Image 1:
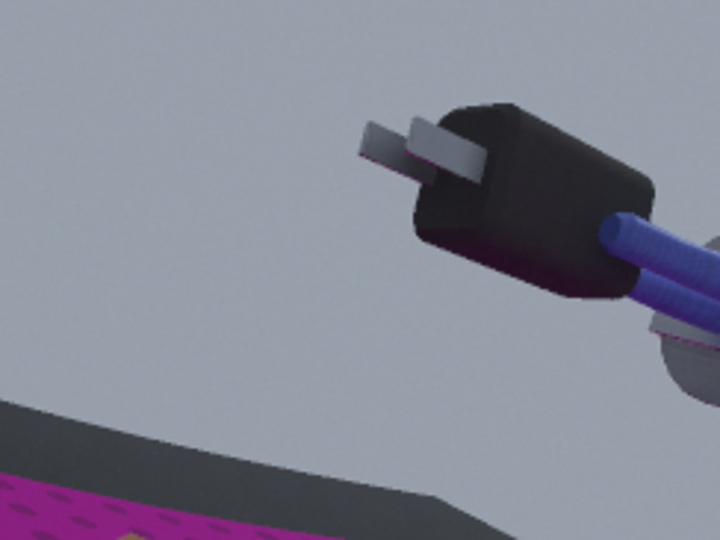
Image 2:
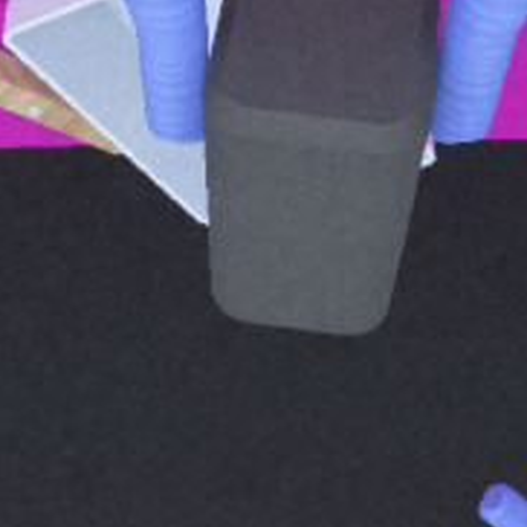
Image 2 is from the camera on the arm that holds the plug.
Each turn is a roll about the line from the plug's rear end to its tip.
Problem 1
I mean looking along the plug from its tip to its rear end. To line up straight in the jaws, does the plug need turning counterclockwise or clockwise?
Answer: clockwise
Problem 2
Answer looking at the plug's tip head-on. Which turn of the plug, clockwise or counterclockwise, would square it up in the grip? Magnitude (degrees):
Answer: clockwise, 9°
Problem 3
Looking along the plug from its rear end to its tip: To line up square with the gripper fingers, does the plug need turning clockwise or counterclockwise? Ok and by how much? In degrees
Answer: counterclockwise, 9°
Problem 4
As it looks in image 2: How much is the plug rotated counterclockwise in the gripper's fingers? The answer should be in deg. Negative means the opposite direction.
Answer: -9
